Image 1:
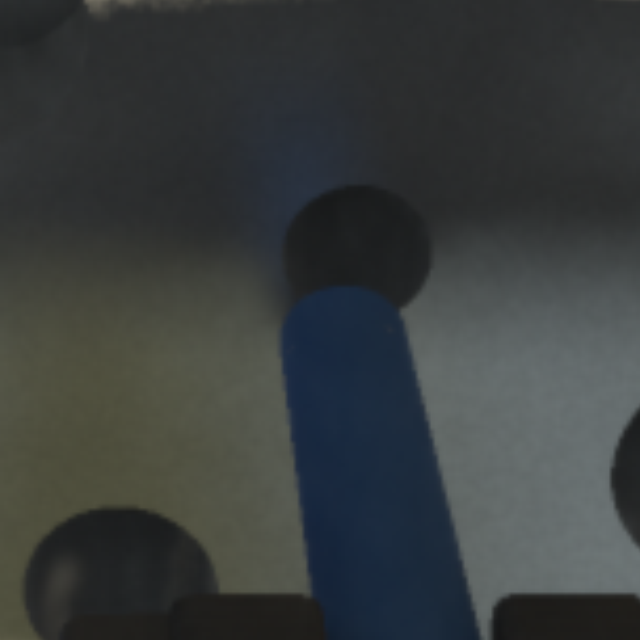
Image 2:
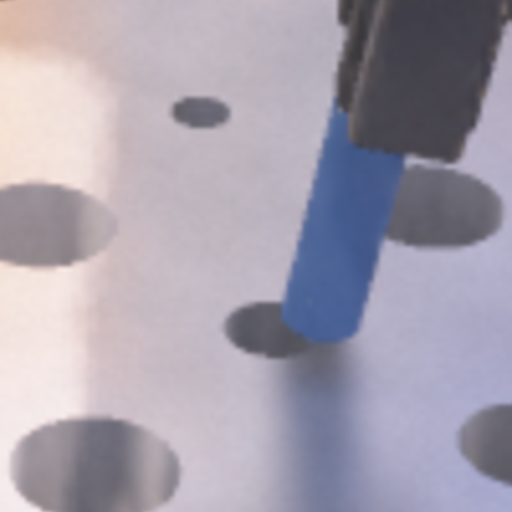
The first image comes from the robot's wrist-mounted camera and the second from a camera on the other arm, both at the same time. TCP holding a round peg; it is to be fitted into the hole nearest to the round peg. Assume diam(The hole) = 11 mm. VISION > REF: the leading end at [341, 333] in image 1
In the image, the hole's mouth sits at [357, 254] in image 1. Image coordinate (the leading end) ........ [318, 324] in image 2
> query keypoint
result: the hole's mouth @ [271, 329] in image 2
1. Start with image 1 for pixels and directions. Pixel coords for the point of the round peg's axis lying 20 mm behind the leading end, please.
[373, 504]
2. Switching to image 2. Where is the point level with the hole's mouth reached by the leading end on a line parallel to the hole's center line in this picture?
[317, 339]
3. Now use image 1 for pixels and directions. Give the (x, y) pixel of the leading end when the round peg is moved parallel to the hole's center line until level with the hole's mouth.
[338, 320]
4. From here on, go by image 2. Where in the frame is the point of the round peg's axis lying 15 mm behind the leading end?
[347, 214]
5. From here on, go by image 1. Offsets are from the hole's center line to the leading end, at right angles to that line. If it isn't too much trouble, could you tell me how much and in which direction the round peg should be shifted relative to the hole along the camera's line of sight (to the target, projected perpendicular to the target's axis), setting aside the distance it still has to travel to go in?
4.8 mm toward the camera
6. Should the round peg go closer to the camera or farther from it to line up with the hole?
Closer
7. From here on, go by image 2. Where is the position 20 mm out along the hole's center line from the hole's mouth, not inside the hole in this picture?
[286, 181]
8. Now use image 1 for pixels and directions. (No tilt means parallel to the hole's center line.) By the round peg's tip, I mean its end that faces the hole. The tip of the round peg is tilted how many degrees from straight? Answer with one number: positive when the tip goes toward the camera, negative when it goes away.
+7°
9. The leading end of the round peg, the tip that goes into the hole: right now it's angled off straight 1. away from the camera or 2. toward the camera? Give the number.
2
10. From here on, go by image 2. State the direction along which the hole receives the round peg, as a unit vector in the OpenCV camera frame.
[-0.01, 0.78, 0.63]
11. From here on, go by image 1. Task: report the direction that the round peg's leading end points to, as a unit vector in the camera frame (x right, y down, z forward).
[0.05, -0.39, 0.92]
